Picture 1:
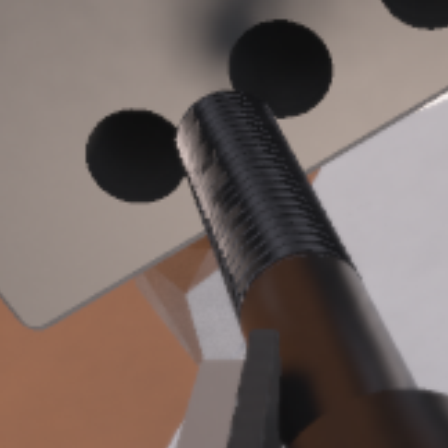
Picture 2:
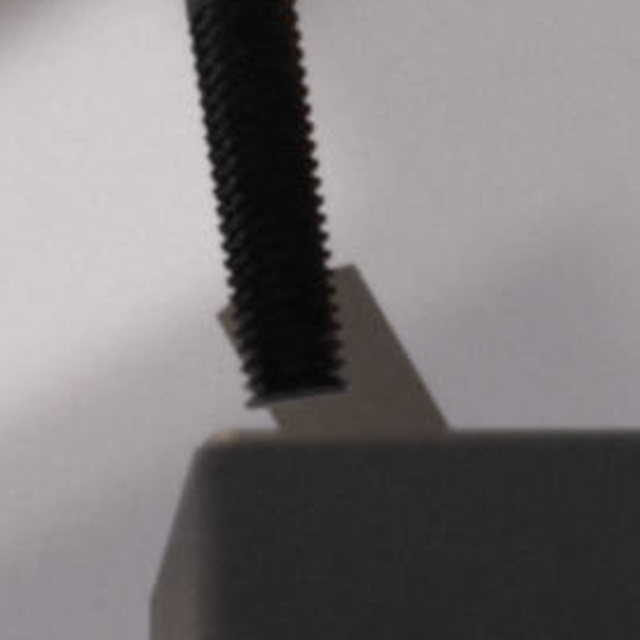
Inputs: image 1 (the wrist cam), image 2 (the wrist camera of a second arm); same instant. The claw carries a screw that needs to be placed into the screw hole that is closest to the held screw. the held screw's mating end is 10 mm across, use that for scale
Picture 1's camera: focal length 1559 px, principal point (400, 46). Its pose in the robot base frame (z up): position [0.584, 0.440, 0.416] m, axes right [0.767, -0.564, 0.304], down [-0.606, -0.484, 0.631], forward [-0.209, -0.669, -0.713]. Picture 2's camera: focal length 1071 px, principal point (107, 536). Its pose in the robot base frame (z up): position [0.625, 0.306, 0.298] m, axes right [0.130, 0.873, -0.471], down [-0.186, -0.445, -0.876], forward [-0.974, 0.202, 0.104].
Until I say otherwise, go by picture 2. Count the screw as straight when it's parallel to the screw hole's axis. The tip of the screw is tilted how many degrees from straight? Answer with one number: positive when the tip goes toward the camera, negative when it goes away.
-14°
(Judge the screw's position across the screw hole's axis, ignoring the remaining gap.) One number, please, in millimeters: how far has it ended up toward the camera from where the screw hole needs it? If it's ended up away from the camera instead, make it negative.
-5 mm
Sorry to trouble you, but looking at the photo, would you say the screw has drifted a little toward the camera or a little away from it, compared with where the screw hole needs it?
away
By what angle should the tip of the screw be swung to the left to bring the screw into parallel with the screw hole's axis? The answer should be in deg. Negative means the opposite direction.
6
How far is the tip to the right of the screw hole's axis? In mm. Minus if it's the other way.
0
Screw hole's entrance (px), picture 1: (280, 69)
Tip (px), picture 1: (226, 135)
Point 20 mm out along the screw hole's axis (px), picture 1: (264, 145)
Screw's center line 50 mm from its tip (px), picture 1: (352, 420)
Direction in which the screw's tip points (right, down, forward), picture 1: [-0.27, -0.32, 0.91]
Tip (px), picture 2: (297, 401)
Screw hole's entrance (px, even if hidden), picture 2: (305, 531)
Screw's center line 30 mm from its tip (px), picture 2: (249, 66)
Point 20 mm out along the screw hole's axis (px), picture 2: (298, 305)
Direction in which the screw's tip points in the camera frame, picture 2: [0.15, 0.99, 0.04]
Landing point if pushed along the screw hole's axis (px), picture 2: (302, 542)
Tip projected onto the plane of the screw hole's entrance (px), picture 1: (239, 88)
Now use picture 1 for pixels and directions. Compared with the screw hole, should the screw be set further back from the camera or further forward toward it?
Further forward
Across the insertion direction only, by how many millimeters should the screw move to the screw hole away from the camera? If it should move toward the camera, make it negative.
-3 mm
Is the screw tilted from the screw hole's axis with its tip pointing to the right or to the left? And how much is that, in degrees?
Left, 15°
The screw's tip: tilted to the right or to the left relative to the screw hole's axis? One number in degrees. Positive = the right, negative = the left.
-15
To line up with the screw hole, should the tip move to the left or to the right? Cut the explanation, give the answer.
Right
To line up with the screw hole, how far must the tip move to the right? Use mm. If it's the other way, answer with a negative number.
4
